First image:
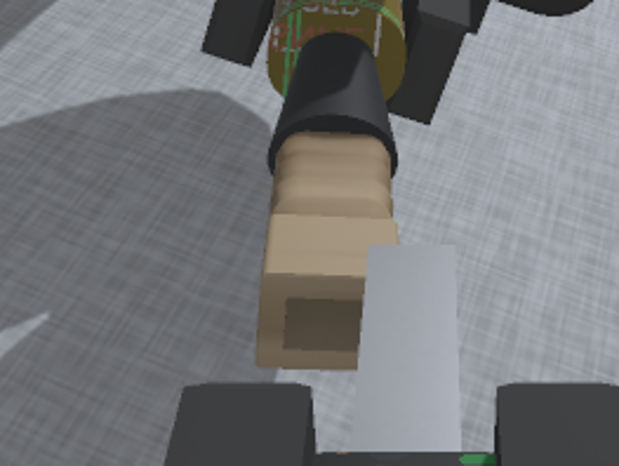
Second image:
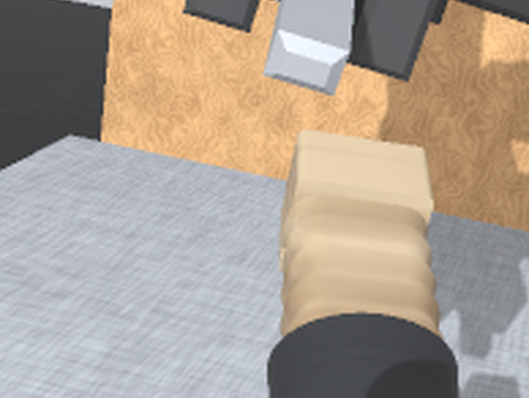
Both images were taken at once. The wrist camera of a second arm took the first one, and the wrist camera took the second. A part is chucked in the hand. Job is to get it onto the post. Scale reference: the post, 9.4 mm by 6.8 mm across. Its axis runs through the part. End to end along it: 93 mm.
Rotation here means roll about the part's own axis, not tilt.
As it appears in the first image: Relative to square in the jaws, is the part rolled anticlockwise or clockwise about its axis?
Anticlockwise
